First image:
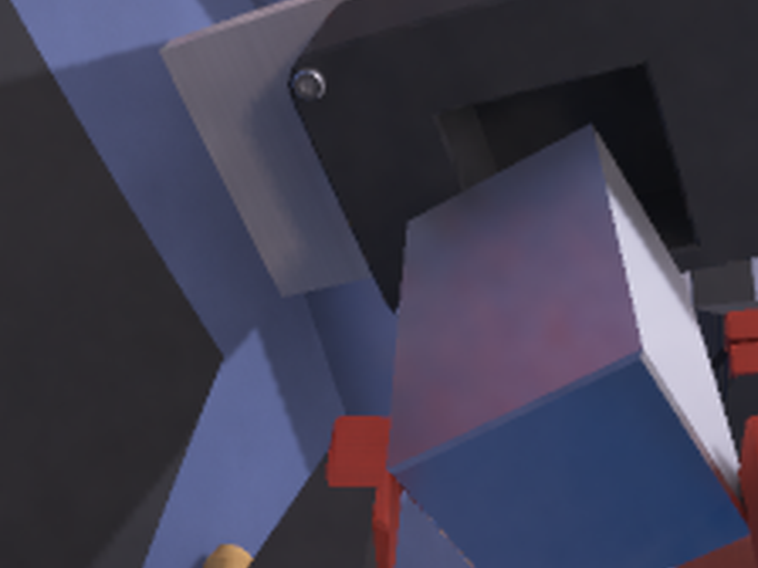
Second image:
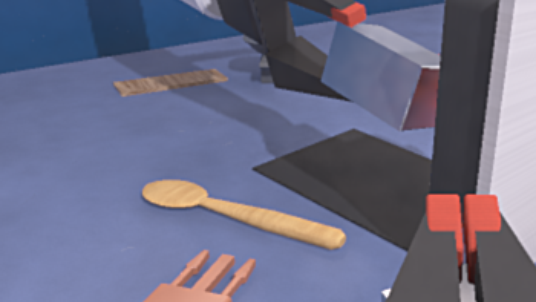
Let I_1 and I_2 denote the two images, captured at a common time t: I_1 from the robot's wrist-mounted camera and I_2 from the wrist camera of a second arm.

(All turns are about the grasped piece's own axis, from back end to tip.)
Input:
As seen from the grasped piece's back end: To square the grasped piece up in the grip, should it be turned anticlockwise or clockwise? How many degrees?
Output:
Clockwise, 30 degrees
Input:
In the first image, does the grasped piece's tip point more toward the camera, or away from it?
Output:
Away
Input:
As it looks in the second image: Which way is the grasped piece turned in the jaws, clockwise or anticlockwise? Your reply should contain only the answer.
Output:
Clockwise
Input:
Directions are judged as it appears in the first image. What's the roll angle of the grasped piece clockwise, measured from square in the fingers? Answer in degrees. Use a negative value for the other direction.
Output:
-30
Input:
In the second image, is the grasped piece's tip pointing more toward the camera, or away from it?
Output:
Toward
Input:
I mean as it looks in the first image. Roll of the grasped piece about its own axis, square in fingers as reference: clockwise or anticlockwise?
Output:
Anticlockwise
